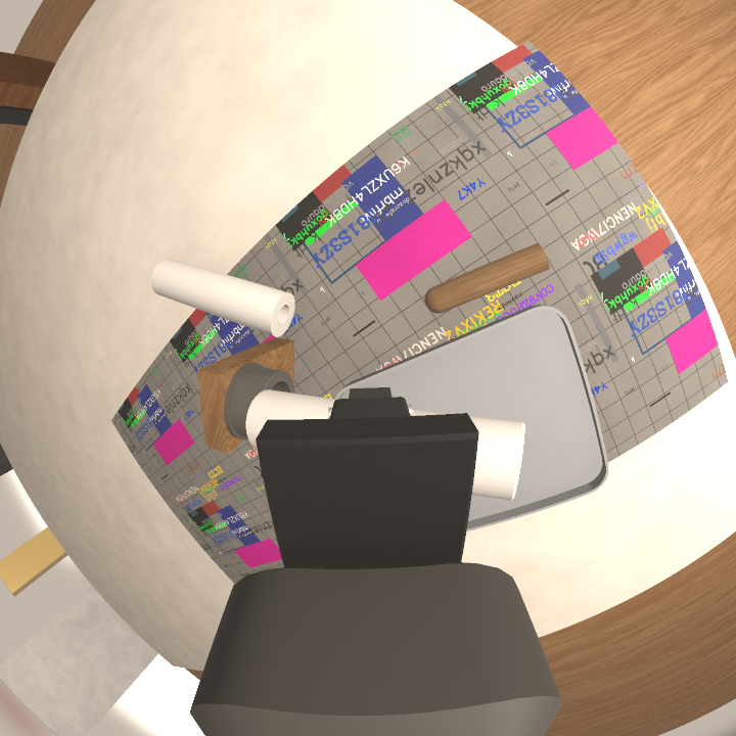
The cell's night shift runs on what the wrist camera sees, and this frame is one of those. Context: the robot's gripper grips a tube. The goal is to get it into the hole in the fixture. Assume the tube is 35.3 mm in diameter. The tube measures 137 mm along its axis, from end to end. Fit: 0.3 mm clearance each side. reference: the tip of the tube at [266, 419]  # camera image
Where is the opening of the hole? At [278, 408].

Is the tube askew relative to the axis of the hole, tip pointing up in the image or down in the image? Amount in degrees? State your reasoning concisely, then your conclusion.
Tip at [266, 419]
50 mm back along its center line: [342, 435]
If it were straight, that would be at [347, 438]
The difference has a component of 3.1 px up in the image
At about 1.92 px/mm, that's 3.1 / 1.92 = 1.6 mm
Its rear end leans asin(1.6 / 50) = 2° that way, so its tip points down in the image
Answer: down, 2°
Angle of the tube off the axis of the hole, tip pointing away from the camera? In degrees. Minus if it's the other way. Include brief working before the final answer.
Tip at [266, 419]
50 mm back along its center line: [342, 435]
If it were straight, that would be at [347, 438]
The difference has a component of 4.3 px towards the camera
At about 0.54 px/mm, that's 4.3 / 0.54 = 8.0 mm
Its rear end leans asin(8.0 / 50) = 9° that way, so its tip points away from the camera
Answer: 9
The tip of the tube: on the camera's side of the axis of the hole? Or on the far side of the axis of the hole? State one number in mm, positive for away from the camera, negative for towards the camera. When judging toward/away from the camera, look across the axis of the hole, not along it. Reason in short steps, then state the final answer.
Tip at [266, 419], hole at [278, 408]
Gap along the axis ≈ 8.2 mm
Pushed straight in, it lands at [254, 416]
Its miss has a component of 20.8 px towards the camera
Scale that way ≈ 0.78 px/mm
Offset = 20.8 / 0.78 = 26.7 mm
Answer: -26.7
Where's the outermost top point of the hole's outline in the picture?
[284, 381]
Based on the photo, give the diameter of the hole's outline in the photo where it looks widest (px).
54 px
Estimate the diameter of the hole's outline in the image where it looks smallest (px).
25 px
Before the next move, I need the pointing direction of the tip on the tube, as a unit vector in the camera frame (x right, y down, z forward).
[-0.92, -0.08, 0.39]
